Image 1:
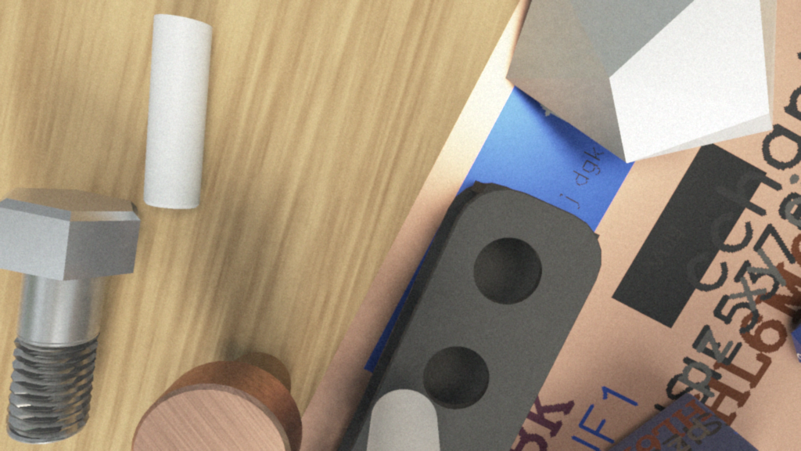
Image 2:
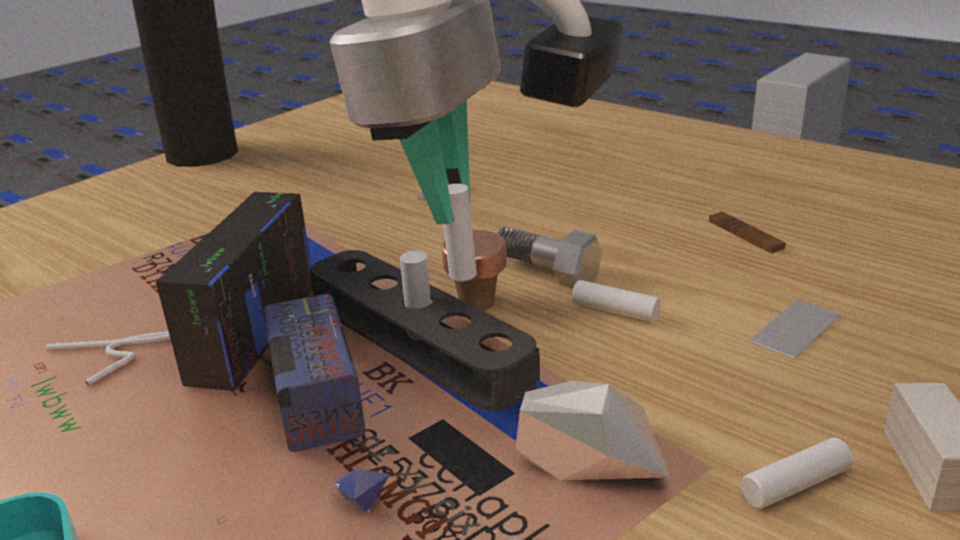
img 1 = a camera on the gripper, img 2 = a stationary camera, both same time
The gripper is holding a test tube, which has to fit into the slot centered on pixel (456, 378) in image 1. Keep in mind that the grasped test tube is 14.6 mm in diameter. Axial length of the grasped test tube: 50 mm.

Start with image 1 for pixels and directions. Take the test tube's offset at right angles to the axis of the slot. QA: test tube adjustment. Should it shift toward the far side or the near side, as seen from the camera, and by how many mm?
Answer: Far side, 1.9 mm
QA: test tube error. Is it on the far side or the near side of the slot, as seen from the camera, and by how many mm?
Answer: Near side, 1.9 mm
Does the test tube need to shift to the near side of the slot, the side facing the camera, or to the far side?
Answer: far
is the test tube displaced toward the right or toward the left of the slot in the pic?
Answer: toward the left
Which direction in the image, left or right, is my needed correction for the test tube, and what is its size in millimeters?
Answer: Right, 13.6 mm
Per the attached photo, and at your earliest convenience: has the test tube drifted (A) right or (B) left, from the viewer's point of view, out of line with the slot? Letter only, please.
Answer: B
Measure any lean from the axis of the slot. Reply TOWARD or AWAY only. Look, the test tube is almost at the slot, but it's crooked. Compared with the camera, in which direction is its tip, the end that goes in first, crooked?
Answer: TOWARD
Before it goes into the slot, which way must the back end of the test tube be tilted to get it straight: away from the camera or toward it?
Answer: The back end must be tilted 3° toward the camera.
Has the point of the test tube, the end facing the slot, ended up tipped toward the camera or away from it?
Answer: Toward the camera
